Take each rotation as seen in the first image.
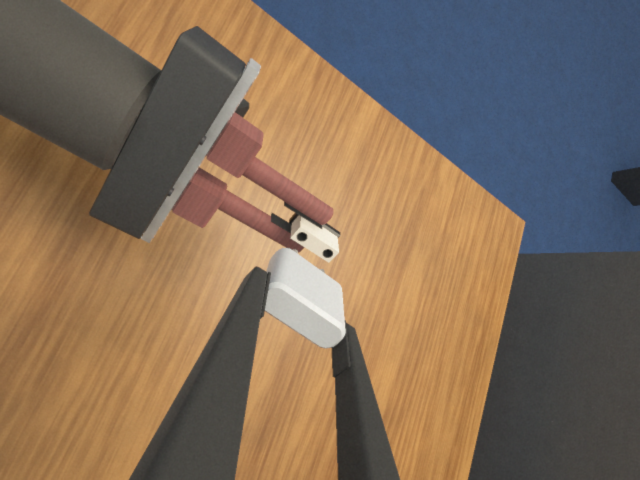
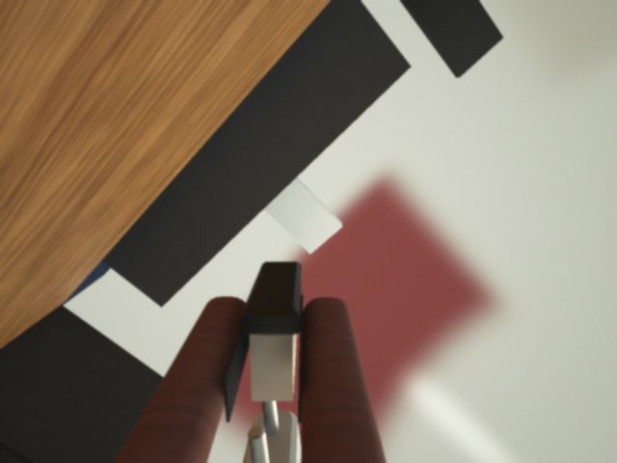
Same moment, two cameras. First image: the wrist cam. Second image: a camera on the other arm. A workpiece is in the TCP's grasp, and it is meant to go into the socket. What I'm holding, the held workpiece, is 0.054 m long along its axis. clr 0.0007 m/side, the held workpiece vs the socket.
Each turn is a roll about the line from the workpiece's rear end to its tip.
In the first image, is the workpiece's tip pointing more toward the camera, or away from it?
away
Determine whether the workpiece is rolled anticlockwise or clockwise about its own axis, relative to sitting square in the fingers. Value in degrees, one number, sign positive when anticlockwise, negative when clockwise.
2
